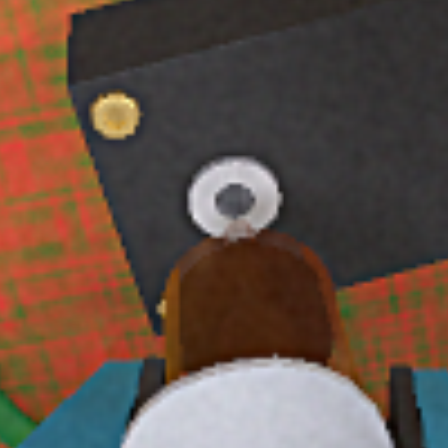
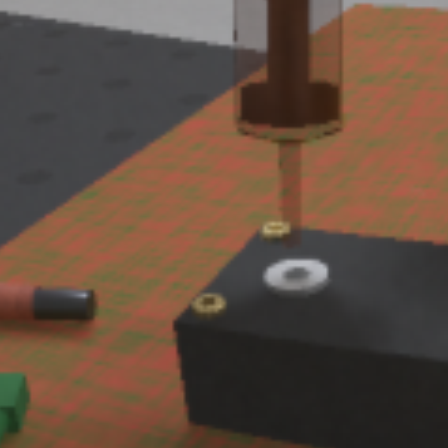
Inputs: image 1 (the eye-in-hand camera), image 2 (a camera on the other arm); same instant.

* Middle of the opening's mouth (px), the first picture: (234, 201)
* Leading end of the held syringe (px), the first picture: (239, 230)
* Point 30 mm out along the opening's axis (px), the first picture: (258, 325)
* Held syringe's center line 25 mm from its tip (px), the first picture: (250, 309)
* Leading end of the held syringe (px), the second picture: (292, 244)
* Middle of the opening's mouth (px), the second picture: (296, 273)
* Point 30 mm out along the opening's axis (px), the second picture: (284, 138)
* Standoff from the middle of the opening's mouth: 7.0 mm
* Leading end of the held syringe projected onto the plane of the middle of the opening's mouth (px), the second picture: (294, 275)
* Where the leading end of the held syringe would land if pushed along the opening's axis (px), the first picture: (234, 204)

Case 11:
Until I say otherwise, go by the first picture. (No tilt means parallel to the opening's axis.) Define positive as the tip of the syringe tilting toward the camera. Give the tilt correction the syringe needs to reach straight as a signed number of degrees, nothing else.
9.9

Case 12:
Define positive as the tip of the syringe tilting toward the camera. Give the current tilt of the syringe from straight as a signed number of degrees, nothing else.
-9.9

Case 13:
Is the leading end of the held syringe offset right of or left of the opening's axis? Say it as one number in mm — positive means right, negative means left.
-0.1

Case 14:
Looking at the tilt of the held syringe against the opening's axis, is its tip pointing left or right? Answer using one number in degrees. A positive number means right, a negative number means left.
1.2

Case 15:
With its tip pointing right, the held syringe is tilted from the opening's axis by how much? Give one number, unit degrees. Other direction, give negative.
1.2

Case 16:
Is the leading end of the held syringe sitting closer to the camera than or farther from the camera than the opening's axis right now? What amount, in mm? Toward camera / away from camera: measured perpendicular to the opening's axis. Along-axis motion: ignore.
0.6 mm farther
